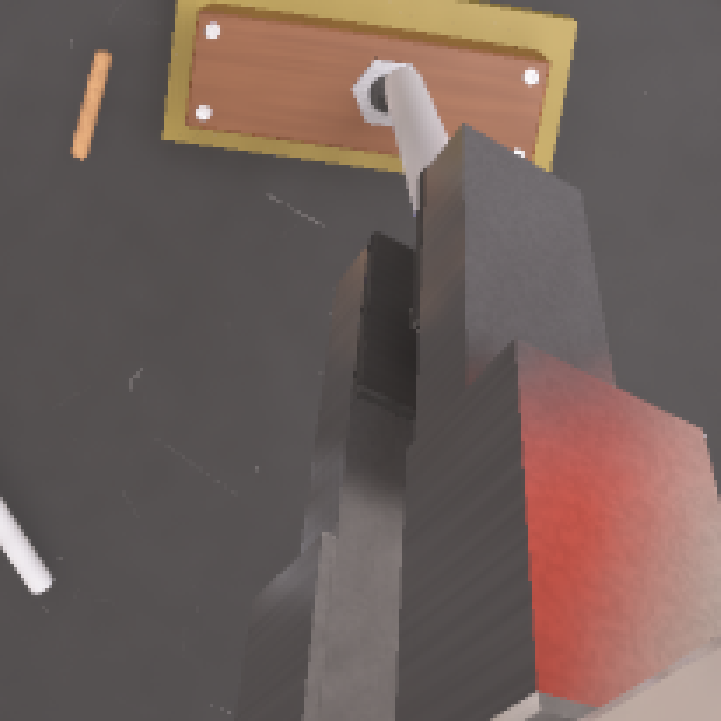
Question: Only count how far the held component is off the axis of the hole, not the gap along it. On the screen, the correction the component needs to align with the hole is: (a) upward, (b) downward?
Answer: (b) downward
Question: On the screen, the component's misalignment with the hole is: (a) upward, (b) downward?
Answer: (a) upward
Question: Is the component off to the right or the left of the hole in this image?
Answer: The right
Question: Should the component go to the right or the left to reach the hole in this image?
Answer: The left
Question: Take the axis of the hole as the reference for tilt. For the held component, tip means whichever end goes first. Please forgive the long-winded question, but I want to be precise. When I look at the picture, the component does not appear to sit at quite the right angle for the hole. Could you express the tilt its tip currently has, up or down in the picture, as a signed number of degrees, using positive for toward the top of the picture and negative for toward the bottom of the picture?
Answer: +2.7°
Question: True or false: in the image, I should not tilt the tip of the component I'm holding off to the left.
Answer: True
